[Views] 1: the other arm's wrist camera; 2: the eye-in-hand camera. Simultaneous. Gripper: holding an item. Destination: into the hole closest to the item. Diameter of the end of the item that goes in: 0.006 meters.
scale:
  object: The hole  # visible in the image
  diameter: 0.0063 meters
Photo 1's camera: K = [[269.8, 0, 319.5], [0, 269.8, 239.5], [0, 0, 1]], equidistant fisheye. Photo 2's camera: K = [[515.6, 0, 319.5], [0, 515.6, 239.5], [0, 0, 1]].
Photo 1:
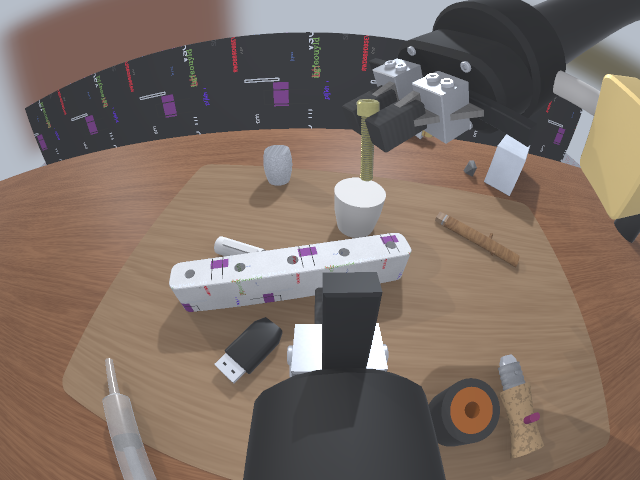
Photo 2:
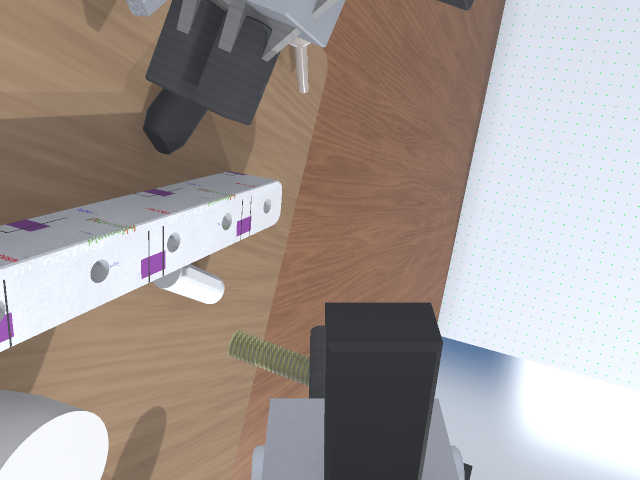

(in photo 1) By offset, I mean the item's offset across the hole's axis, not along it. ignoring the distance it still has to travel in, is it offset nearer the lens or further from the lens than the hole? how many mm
further from the lens, 5 mm
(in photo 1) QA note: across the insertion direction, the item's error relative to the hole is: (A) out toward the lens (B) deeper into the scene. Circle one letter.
B
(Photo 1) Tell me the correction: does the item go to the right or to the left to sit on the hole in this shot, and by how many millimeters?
To the left, 6 millimeters
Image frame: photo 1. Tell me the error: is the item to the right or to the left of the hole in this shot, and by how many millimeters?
To the right, 6 millimeters
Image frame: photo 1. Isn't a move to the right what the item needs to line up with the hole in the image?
No
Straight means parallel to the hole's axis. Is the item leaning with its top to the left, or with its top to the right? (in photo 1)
Top to the left
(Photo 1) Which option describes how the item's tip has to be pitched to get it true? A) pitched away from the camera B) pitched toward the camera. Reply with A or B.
A
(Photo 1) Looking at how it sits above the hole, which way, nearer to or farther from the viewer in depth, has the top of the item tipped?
Away from the viewer
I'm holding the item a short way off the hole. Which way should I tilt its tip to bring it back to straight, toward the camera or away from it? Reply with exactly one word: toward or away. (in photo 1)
away
